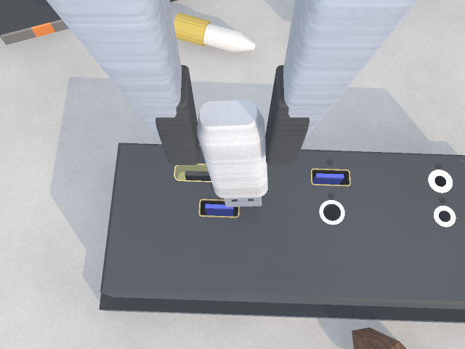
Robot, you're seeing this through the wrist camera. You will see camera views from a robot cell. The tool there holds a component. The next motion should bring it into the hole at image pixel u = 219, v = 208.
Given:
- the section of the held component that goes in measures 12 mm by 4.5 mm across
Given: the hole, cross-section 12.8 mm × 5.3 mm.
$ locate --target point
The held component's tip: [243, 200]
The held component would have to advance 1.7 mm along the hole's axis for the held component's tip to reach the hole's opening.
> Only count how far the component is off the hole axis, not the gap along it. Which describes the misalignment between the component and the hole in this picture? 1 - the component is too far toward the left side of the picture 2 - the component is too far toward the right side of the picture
2

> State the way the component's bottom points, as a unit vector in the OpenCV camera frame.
[0.09, 0.44, 0.90]

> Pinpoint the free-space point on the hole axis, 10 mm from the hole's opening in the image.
[218, 200]

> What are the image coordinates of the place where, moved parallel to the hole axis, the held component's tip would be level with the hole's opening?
[243, 202]

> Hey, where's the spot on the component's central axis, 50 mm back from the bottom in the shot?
[229, 120]

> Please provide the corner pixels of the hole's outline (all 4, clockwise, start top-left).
[200, 200], [238, 201], [238, 216], [199, 215]

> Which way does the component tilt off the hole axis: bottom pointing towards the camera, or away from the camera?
towards

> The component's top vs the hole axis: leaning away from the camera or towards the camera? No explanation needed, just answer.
away

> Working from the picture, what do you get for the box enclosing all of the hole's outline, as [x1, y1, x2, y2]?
[199, 200, 238, 216]

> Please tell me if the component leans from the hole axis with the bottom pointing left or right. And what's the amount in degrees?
right, 6°

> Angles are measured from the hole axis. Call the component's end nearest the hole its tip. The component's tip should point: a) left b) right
a

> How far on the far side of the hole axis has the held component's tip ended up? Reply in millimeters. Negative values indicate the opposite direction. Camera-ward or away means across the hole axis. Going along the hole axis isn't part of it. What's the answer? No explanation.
2.6

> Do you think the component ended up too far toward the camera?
No

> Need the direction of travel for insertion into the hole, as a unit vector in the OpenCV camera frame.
[-0.02, 0.33, 0.94]
